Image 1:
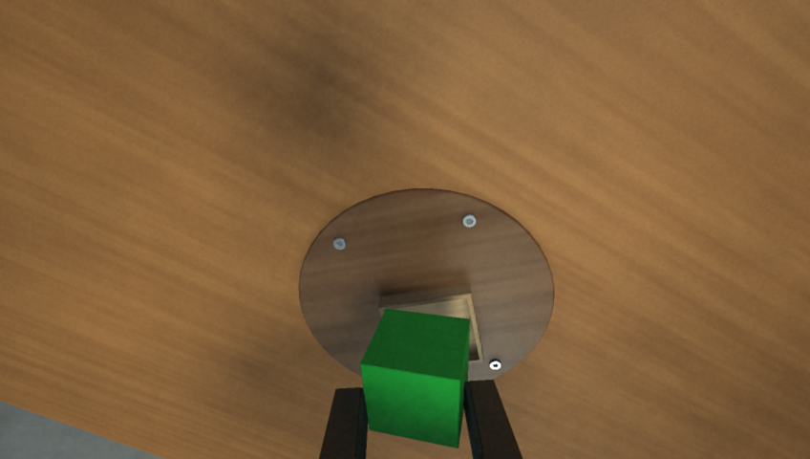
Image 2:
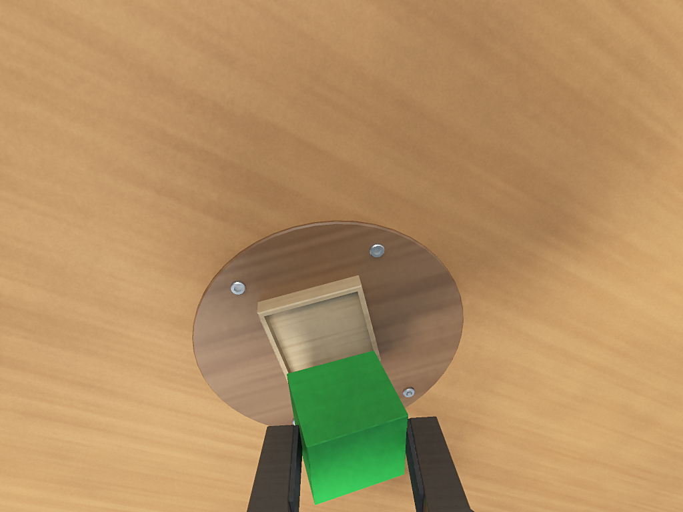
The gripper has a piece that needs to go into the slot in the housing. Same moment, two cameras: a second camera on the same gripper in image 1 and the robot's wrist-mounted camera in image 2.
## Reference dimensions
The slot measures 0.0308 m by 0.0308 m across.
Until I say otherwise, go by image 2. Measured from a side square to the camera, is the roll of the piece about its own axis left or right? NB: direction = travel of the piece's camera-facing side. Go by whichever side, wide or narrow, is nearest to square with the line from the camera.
Right
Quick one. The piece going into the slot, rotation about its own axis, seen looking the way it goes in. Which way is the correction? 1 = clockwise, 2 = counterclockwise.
2
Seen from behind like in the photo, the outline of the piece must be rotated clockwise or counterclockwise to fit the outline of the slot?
counterclockwise
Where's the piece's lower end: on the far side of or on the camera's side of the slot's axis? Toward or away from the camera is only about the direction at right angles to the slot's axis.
Far side
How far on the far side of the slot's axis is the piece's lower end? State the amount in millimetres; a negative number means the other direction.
+9.6
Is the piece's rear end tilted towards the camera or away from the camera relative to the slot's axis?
Away
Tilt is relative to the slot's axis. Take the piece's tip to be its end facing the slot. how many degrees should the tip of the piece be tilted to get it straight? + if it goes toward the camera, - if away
-2°
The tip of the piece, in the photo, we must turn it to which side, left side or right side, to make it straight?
right
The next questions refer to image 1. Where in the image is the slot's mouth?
(433, 335)
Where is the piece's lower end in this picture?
(427, 345)
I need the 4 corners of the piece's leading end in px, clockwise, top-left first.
(386, 307), (470, 318), (467, 381), (391, 368)
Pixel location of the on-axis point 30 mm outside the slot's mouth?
(432, 404)
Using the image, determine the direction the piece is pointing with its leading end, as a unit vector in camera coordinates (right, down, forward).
[0.25, -0.45, 0.86]
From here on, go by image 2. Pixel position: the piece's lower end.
(333, 391)
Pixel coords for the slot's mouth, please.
(322, 339)
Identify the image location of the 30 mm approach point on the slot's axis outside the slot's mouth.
(332, 412)
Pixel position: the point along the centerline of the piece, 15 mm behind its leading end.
(348, 431)
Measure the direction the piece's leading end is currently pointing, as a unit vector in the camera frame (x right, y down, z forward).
[-0.30, -0.50, 0.81]
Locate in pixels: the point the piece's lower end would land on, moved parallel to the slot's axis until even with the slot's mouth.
(329, 359)
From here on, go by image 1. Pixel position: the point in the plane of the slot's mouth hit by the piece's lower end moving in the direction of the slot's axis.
(428, 316)
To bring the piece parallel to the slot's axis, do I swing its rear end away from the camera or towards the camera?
Away
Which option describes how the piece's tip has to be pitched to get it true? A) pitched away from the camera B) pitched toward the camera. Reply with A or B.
B
